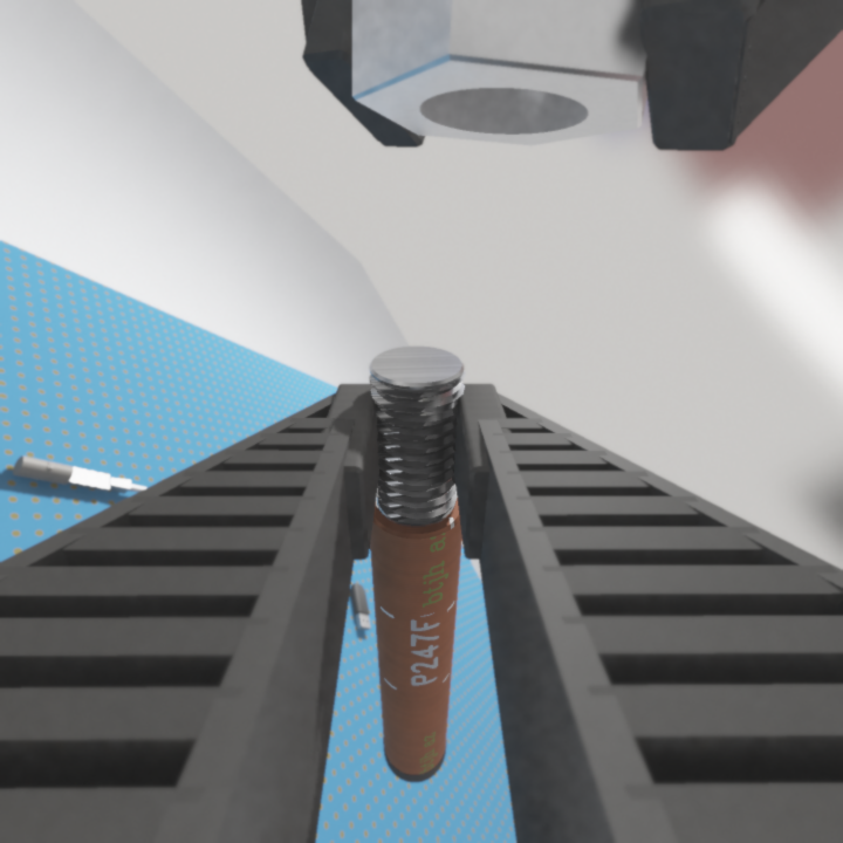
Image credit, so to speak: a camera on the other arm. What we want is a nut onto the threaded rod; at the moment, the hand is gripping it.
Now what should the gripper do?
Swing the nut's back end 2° left and 10° to the near side, pivoting on its leading end. Shift the nut 9 mm left and 12 mm to the far side. Then slide it straight on.
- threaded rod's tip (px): (416, 362)
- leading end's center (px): (501, 114)
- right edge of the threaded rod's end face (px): (461, 364)
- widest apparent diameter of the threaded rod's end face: 90 px
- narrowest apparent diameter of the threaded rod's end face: 37 px
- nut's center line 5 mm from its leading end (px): (508, 53)
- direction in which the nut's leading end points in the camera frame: [-0.06, 0.93, 0.37]
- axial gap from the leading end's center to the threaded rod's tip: 33 mm
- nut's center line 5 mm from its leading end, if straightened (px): (507, 50)
